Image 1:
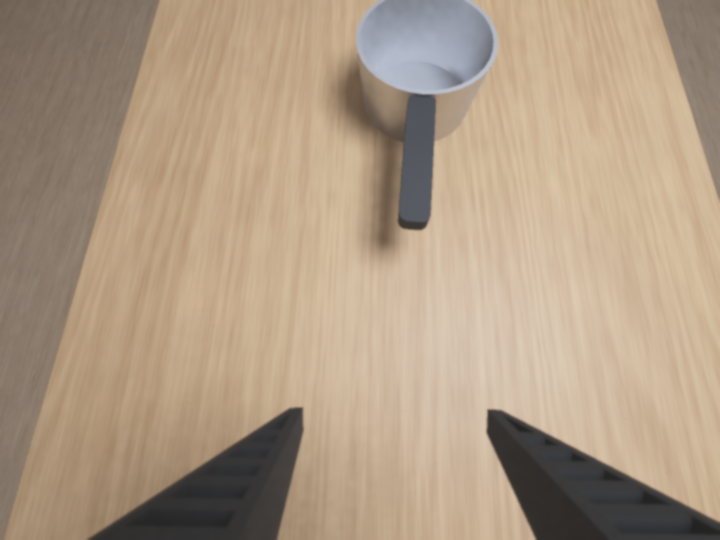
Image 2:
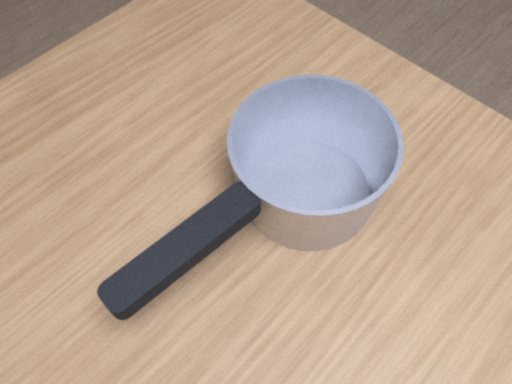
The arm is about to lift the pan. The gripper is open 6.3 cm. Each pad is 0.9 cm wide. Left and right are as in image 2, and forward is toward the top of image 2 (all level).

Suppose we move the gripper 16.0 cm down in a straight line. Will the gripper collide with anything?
Yes.
